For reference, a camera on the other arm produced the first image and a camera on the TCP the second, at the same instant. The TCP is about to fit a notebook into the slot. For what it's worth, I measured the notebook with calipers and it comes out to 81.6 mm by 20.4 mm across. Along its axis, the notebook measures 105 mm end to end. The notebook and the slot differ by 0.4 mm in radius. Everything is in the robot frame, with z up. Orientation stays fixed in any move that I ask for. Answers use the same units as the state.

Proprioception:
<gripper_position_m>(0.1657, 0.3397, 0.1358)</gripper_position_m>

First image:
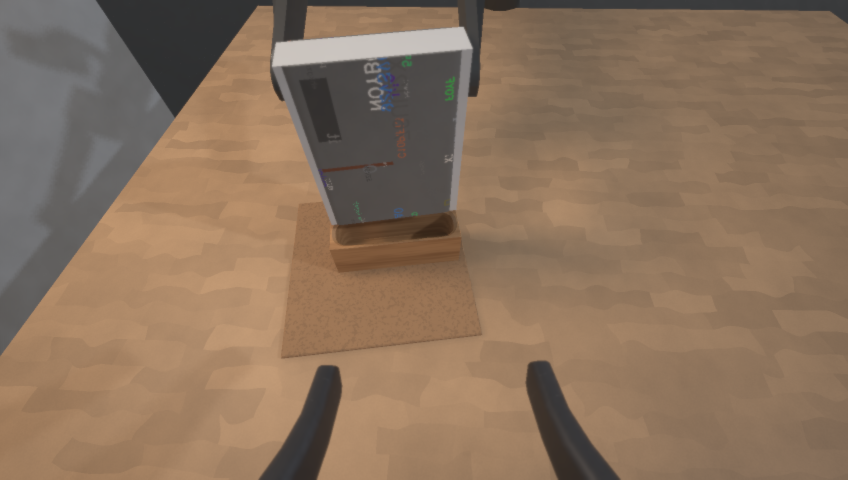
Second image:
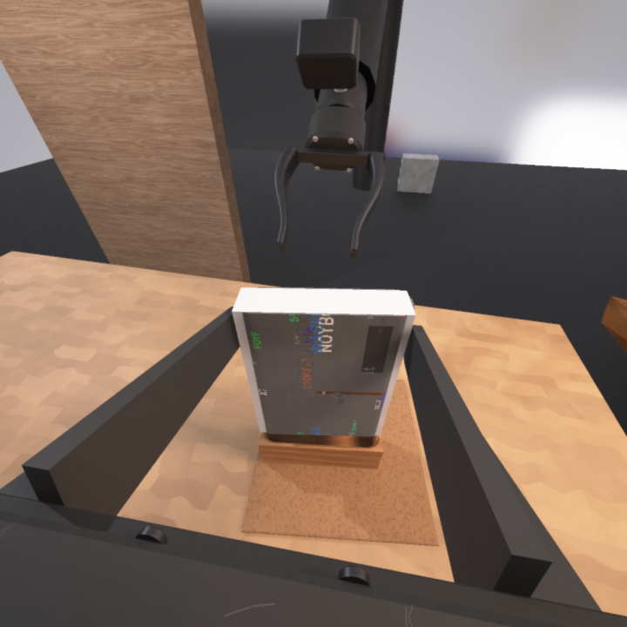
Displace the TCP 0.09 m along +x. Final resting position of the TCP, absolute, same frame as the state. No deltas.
(0.2557, 0.3397, 0.1358)
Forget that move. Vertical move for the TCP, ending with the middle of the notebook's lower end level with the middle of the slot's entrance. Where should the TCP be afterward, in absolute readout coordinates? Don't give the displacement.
(0.1657, 0.3397, 0.1180)
